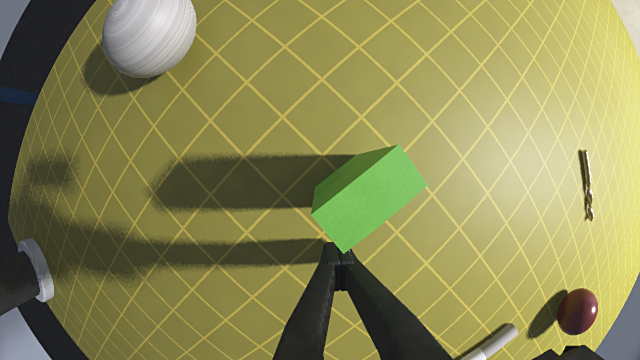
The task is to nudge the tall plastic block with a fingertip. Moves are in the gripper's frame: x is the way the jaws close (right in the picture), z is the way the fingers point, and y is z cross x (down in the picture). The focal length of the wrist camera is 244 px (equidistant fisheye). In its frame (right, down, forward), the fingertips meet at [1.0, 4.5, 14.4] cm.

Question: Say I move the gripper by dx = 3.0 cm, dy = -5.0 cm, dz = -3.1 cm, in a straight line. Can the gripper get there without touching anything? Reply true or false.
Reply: false

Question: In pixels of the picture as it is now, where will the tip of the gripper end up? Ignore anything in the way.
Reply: [403, 175]

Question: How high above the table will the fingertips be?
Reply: 4.1 cm
